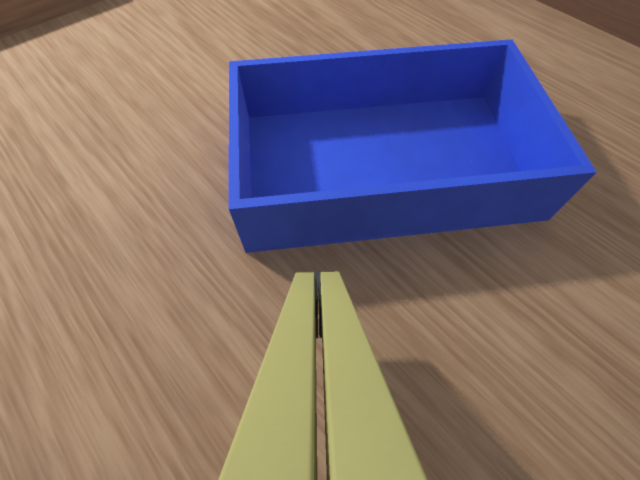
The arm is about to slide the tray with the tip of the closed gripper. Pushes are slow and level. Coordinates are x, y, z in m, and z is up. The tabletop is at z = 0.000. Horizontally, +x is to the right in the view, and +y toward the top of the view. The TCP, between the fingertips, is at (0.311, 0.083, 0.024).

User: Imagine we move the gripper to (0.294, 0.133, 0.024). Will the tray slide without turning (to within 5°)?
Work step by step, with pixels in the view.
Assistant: The push goes from (317, 288) to (279, 175).
In the view, it goes mostly up.
The center of mass is at (385, 147). Projected to the push's height, it's at (389, 128).
The push's line passes left of the center of mass.
Pushing up, left of the center of mass, turns it clockwise.
Answer: No.

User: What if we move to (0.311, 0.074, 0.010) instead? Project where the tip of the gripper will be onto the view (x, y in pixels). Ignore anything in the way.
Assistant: (318, 323)
